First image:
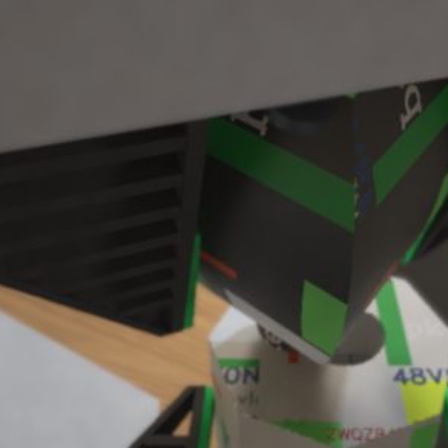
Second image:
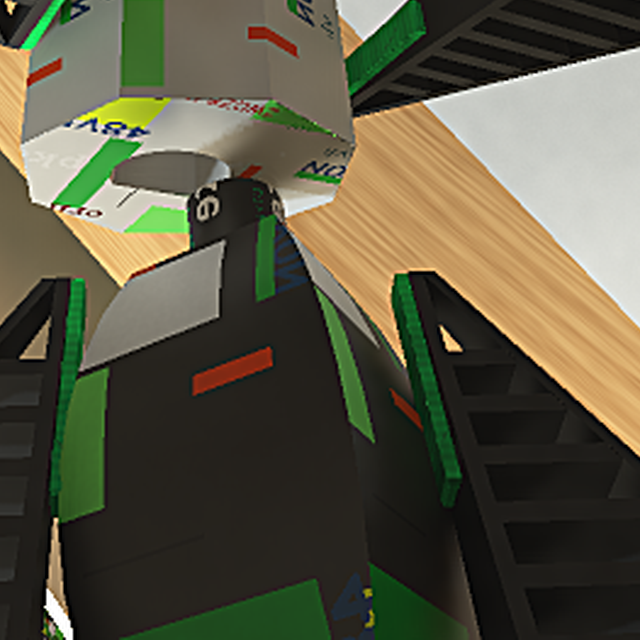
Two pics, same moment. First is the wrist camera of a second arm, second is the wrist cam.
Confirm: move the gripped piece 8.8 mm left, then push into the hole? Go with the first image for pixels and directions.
Not yet. That move goes the wrong way. Tilt the gripped piece's back end 3° left and 14° farther from the camera, pivoting on its tip. Twist it 35° counterclockwise, as seen from its back end. Shift the gripped piece 8.8 mm right. Then push it straight in.
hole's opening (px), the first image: (341, 332)
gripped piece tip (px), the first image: (292, 319)
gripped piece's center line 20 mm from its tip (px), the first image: (299, 248)
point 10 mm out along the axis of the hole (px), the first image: (344, 289)
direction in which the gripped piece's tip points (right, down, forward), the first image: [-0.05, 0.73, 0.68]
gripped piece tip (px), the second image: (231, 207)
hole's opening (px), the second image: (171, 177)
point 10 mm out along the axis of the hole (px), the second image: (171, 255)
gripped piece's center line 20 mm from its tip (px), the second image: (252, 358)
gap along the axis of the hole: 2.7 mm
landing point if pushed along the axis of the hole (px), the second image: (230, 188)
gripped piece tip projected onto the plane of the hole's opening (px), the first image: (292, 330)
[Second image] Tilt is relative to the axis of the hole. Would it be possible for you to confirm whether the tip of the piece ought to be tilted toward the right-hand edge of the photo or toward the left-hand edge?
It ought to be tilted toward the right-hand edge.
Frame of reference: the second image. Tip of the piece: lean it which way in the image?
Right
